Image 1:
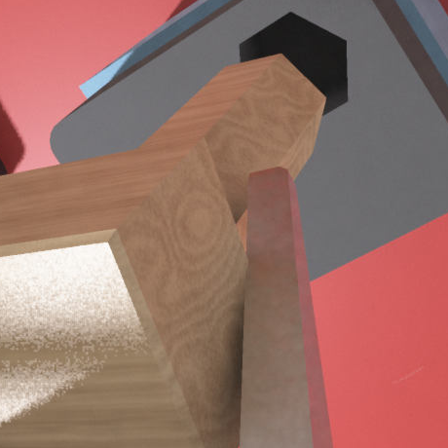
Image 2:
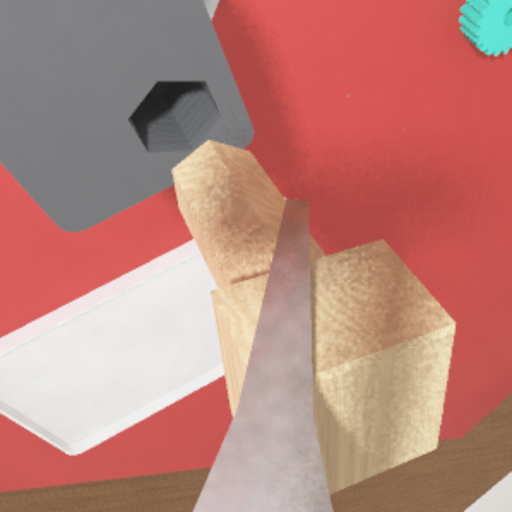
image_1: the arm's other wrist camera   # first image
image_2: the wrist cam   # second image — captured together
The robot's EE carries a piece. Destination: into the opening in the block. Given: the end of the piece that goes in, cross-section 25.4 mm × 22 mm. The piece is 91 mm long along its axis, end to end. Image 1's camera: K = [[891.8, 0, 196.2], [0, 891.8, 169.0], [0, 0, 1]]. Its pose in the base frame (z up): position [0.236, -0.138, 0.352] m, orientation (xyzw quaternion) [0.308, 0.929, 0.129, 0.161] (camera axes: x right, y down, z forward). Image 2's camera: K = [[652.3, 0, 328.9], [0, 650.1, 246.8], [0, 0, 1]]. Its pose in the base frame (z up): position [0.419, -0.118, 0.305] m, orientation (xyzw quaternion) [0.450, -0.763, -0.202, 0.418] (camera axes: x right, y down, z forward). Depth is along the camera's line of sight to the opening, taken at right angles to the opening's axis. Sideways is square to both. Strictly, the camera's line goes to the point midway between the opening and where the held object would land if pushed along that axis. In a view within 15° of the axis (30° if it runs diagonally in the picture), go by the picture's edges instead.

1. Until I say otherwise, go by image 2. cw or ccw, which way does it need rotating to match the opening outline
ccw
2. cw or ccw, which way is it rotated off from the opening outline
cw
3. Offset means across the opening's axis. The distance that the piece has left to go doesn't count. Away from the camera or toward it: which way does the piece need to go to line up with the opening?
away
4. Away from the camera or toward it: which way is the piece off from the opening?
toward
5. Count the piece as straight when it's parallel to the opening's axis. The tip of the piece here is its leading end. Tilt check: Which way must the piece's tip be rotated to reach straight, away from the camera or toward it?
The tip must be rotated 11° toward the camera.
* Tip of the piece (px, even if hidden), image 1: (269, 108)
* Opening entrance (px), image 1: (293, 72)
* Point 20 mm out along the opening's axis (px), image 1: (282, 94)
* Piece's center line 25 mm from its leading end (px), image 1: (228, 157)
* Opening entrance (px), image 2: (176, 117)
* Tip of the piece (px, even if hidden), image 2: (213, 179)
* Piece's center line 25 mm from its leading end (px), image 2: (243, 227)
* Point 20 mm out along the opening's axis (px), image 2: (198, 157)
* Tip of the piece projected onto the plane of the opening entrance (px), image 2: (177, 114)
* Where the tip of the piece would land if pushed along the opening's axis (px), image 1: (288, 72)
